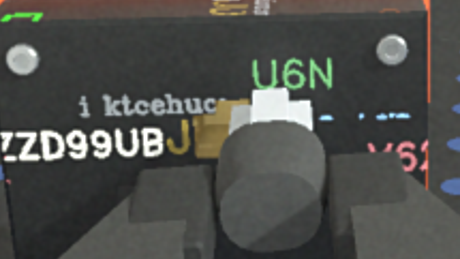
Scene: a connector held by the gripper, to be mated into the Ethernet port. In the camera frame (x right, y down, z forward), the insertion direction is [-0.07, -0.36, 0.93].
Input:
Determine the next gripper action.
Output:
Turn the connector 2 degrees clockwise, as seen from its rear end. Move the connector 5.6 mm to the left and 3.5 mm away from the viewer. Then slide it straight in.
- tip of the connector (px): (273,123)
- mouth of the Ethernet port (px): (234,135)
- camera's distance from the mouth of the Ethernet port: 18.2 cm
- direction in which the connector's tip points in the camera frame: [-0.09, -0.37, 0.92]
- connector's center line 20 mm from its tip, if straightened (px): (269,172)
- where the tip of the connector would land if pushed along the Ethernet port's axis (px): (273,118)
